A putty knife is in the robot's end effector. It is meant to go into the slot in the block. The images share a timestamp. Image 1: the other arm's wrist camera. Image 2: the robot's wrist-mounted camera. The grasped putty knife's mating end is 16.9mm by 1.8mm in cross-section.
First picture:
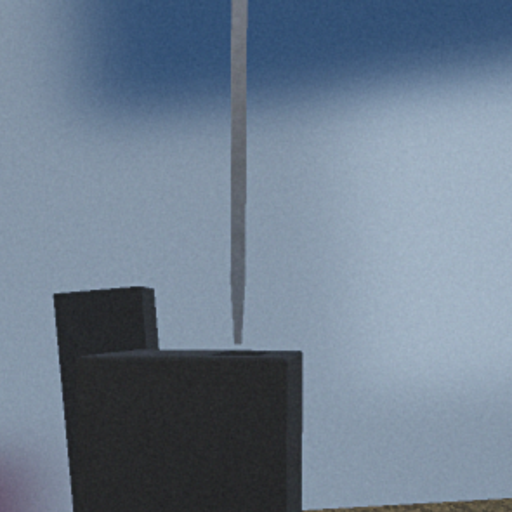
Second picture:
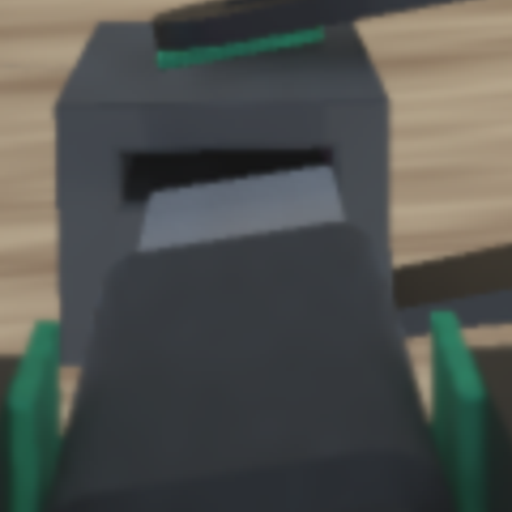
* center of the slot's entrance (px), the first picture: [242, 353]
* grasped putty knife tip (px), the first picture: [237, 343]
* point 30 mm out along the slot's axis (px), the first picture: [243, 120]
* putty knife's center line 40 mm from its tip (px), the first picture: [238, 26]
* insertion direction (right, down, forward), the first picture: [0.00, 1.00, 0.09]
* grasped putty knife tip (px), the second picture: [242, 183]
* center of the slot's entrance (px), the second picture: [226, 176]
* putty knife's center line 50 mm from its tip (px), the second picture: [244, 305]
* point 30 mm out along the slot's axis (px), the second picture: [225, 240]
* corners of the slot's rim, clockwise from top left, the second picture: [120, 153], [332, 149], [333, 200], [121, 204]
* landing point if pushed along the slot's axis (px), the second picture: [241, 181]
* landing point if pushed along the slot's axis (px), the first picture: [237, 353]
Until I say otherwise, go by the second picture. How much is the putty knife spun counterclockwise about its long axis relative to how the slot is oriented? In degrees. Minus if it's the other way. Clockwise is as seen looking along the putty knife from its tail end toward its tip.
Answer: 8
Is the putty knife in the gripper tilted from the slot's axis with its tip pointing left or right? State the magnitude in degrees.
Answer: 0°
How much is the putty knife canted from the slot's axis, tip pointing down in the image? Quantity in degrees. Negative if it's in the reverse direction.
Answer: 0
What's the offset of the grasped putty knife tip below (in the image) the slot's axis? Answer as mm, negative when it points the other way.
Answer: 0.4
